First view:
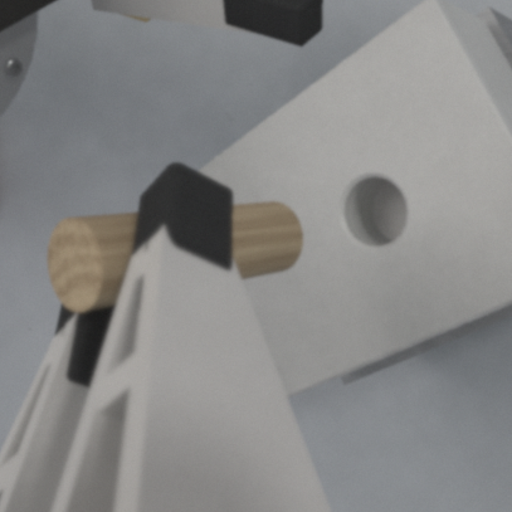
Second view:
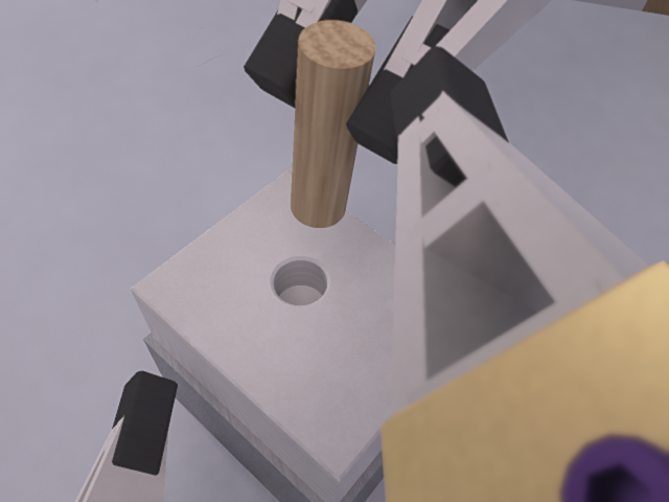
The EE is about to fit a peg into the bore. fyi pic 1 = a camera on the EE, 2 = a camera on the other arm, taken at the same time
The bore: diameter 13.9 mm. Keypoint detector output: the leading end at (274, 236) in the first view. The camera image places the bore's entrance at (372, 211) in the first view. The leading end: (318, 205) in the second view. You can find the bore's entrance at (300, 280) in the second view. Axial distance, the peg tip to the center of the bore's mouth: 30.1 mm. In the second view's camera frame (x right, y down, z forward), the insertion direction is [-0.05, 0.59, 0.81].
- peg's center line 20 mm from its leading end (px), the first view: (187, 248)
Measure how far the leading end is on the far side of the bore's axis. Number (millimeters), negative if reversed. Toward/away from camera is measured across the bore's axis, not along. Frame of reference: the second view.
-0.7
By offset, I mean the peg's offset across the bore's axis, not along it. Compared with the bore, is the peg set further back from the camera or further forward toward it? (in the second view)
Further forward
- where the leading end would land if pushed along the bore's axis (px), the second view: (315, 283)
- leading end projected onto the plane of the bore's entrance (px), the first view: (363, 228)
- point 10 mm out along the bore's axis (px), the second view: (300, 257)
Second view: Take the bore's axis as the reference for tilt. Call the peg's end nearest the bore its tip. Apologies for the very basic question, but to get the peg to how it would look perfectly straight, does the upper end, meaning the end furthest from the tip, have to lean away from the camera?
Yes
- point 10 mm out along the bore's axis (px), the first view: (346, 213)
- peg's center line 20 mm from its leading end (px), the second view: (326, 136)
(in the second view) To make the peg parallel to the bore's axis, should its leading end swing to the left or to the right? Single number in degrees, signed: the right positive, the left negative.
+3
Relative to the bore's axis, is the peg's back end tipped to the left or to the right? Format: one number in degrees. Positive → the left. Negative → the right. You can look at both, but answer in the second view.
-3
